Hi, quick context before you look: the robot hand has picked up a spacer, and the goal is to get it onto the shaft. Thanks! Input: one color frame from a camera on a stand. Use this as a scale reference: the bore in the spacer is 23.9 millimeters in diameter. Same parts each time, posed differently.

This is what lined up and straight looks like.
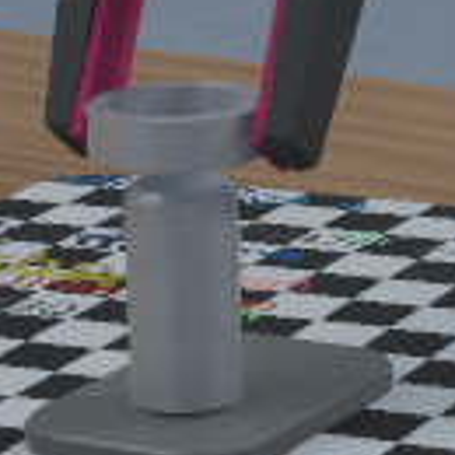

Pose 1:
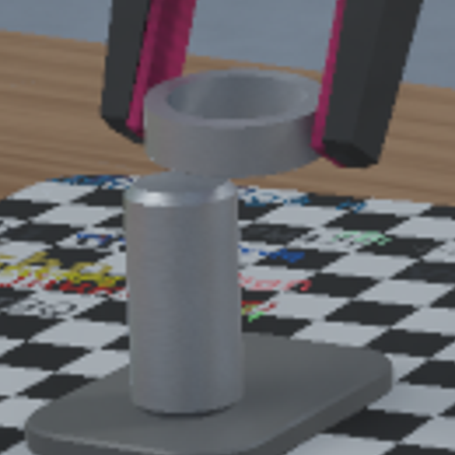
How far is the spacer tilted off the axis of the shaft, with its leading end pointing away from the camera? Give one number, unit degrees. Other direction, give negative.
5.7

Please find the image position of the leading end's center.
(237,147)

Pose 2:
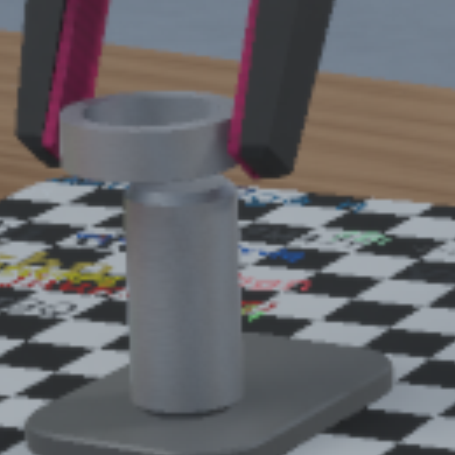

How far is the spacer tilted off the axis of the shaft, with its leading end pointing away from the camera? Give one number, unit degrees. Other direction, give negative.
0.0

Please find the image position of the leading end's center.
(152,161)
